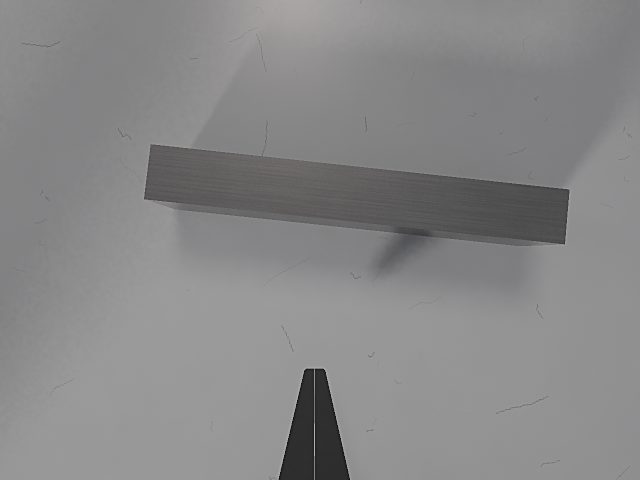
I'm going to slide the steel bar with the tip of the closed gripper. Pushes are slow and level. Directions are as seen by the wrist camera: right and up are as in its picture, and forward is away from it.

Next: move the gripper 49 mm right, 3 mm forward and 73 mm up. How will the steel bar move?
It slides, and turns counterclockwise by about 20° (seen from above).
